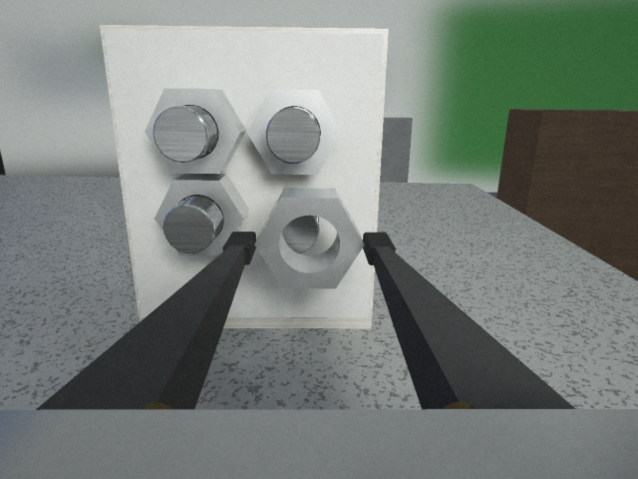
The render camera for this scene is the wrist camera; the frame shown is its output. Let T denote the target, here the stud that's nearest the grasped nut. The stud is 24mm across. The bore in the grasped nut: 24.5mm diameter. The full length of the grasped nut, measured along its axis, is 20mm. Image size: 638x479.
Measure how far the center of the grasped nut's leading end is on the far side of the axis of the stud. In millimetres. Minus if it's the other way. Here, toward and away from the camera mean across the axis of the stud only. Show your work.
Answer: Leading end at (309, 230), stud at (293, 230)
Gap along the axis ≈ 2.4 mm
Pushed straight on, it lands at (309, 228)
Its miss has a component of 3.0 px towards the camera
Scale that way ≈ 2.11 px/mm
Offset = 3.0 / 2.11 = 1.4 mm
Answer: -1.4
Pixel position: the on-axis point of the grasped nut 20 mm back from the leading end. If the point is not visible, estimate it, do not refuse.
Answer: (309, 244)
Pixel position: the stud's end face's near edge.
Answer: (295, 207)
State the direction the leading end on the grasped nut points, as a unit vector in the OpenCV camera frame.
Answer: [-0.01, -0.31, 0.95]
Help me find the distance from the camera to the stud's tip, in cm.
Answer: 19.1 cm
